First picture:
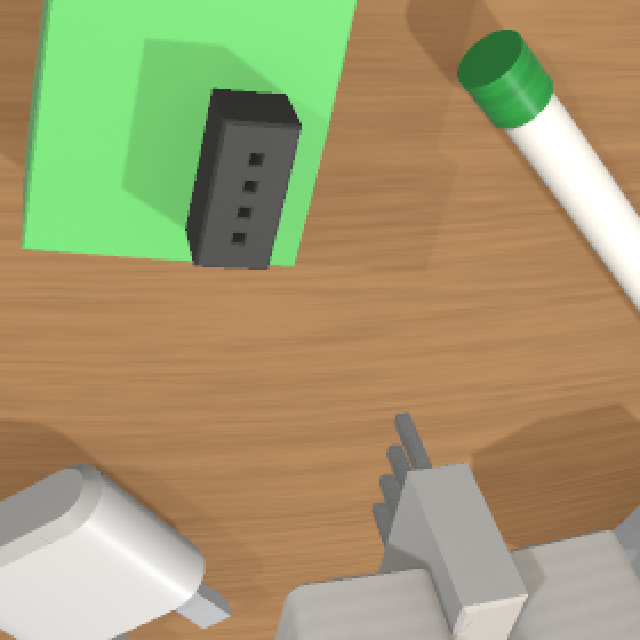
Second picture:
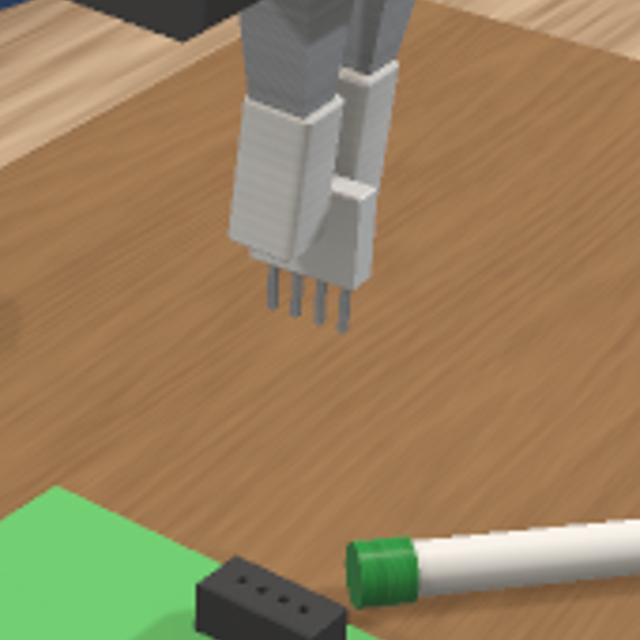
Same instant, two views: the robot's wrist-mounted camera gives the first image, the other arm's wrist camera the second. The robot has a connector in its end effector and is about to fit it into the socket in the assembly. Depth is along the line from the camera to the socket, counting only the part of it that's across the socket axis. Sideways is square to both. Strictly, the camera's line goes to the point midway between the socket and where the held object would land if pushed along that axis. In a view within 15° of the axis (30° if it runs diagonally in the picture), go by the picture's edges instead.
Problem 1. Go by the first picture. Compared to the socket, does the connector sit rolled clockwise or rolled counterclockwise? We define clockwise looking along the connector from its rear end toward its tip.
counterclockwise

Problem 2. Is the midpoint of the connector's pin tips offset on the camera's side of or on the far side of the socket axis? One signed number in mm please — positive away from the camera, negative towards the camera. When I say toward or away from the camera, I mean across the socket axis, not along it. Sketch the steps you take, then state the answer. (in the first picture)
The first picture: tip at [389, 464], socket at [247, 200]
The second picture: tip at [307, 319], socket at [272, 593]
Let g be the gap along the axis, d the offset away from the first picture's camera, and s the offset to the right in the first picture
s ≈ 3.9 mm
In the first picture it looks 24.5 mm out along the axis: 0.55 g + 0.83 d - 0.03 s = 24.5
In the second picture it looks 35.6 mm out along the axis: 0.8 g - 0.06 d + 0.6 s = 35.6
Solving: g = 41.7 mm, d = 2.0 mm
Answer: 2.0

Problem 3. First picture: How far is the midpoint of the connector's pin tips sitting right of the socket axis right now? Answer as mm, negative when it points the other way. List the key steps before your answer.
Tip at [389, 464], socket at [247, 200]
Gap along the axis ≈ 41.7 mm
Pushed straight in, it lands at [284, 201]
Its miss has a component of 34.6 px right
Scale that way ≈ 8.85 px/mm
Offset = 34.6 / 8.85 = 3.9 mm
Answer: 3.9

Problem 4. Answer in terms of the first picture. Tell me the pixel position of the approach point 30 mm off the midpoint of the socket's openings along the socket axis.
[306, 373]

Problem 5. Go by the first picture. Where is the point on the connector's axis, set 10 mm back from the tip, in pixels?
[425, 556]

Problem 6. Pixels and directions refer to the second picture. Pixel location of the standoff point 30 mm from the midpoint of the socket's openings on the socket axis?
[283, 409]

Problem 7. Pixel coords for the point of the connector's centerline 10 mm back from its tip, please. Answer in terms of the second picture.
[311, 251]

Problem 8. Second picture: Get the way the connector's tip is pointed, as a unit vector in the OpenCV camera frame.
[-0.10, 0.85, 0.52]

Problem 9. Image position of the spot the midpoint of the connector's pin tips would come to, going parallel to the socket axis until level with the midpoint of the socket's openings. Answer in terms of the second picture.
[290, 578]
